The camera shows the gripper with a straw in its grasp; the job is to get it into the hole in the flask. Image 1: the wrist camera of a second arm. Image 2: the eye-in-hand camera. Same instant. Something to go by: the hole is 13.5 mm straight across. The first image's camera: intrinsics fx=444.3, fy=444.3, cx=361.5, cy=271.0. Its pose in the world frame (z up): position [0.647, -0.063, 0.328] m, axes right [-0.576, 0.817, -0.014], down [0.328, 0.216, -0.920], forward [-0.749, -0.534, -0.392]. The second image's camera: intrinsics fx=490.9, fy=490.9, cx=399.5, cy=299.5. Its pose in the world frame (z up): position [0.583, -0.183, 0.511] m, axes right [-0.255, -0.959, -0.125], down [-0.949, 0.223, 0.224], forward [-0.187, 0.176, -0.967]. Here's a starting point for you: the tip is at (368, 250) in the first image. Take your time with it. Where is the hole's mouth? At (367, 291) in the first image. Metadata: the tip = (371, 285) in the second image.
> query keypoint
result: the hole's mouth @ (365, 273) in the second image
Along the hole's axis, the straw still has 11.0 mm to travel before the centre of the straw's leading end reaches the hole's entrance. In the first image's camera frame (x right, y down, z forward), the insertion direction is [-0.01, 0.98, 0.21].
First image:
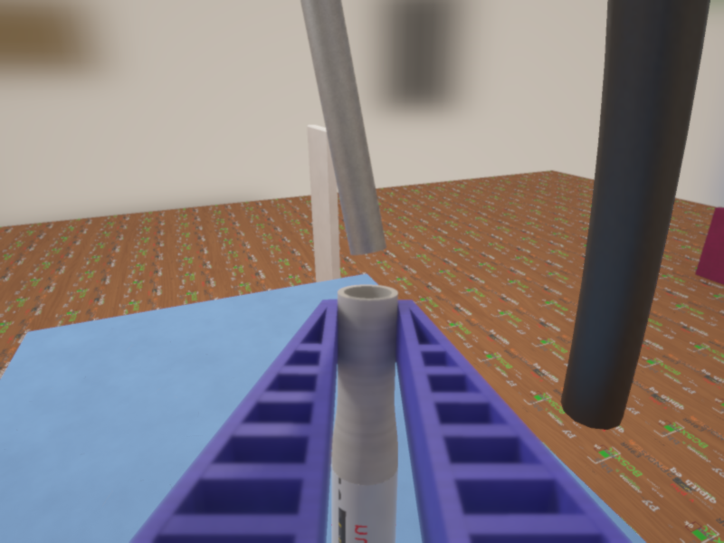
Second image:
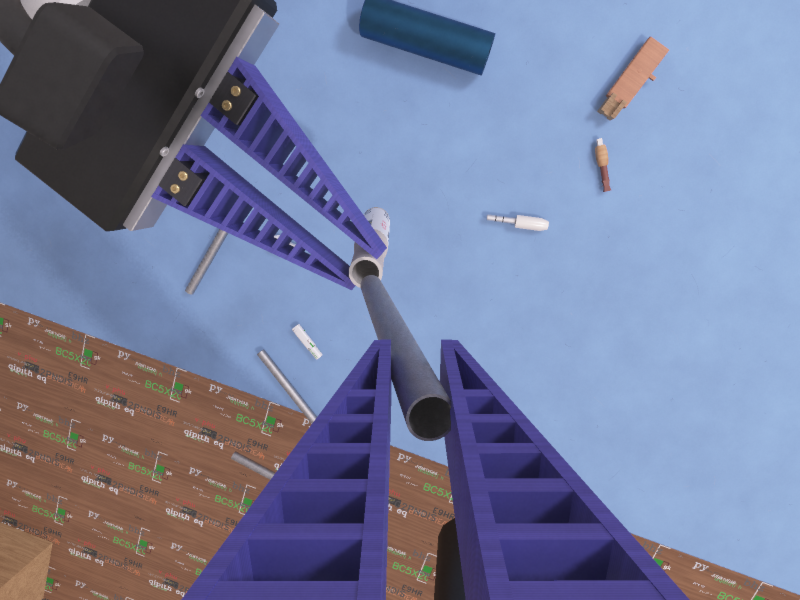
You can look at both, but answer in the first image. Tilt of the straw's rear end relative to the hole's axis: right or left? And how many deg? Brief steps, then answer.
Tip at (368, 250)
50 mm back along its center line: (333, 65)
If it were straight, that would be at (371, 61)
The difference has a component of 38.5 px left
At about 3.83 px/mm, that's 38.5 / 3.83 = 10.1 mm
Its rear end leans asin(10.1 / 50) = 12° that way, so its tip points right
Final answer: 12° left

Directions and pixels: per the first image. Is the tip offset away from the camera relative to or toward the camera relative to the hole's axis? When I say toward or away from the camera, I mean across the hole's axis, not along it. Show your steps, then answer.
The first image: tip at (368, 250), hole at (367, 291)
The second image: tip at (371, 285), hole at (365, 273)
Let g be the gap along the axis, d the offset away from the first image's camera, and s the offset to the right in the first image
s ≈ 0.0 mm
In the first image it looks 11.7 mm out along the axis: 0.97 g + 0.26 d = 11.7
In the second image it looks 3.7 mm across the axis (right is positive): 0.88 d - 0.47 s = 3.7
Solving: g = 10.9 mm, d = 4.2 mm
Final answer: Away
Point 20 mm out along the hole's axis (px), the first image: (369, 220)
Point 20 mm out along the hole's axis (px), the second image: (362, 286)
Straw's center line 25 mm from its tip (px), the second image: (376, 296)
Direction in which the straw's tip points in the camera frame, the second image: [-0.14, -0.22, 0.97]
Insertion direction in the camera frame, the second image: [0.00, -0.36, 0.93]
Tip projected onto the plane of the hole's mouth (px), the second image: (372, 278)
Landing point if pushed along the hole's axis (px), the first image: (367, 288)

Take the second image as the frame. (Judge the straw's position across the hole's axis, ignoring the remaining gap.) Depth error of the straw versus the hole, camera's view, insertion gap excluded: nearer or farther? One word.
farther

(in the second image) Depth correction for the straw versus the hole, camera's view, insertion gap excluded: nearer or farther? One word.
nearer

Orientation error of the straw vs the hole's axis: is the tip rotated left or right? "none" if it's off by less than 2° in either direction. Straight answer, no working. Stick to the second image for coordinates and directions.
Left

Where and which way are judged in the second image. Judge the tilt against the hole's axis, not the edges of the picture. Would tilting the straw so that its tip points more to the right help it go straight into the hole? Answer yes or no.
yes
